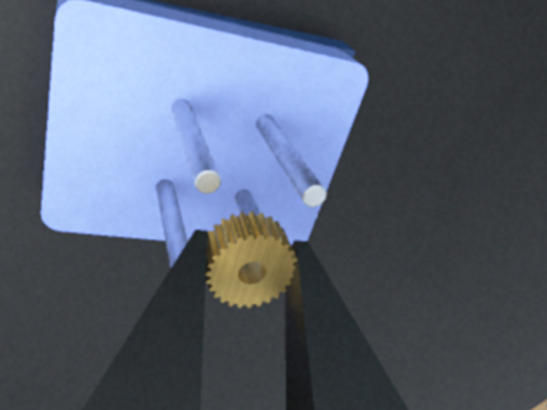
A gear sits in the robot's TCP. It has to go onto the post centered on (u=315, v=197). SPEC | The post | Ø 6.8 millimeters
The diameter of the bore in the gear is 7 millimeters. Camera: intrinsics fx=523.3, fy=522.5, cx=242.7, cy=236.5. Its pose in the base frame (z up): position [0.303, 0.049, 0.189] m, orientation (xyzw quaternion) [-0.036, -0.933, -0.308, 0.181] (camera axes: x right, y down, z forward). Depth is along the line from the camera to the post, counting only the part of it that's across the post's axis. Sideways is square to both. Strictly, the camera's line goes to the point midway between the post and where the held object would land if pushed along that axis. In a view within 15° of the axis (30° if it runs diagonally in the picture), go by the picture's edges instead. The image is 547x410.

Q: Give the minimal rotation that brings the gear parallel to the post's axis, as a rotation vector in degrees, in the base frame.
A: [1, -2, 0]

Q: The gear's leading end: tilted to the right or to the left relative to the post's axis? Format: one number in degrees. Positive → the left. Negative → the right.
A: -2

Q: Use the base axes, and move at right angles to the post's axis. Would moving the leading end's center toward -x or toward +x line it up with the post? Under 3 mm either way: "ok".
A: -x

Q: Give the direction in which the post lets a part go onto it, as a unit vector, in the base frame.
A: [-0.14, 0.03, -0.99]
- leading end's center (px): [244, 248]
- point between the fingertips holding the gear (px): [247, 245]
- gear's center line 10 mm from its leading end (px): [252, 272]
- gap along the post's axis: 10.8 mm
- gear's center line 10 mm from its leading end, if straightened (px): [253, 271]
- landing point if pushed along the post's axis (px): [235, 225]
